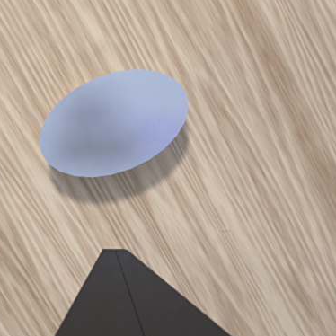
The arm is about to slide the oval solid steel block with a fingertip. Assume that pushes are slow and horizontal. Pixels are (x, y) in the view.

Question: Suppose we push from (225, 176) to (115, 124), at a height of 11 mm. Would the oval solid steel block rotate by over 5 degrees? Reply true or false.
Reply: false
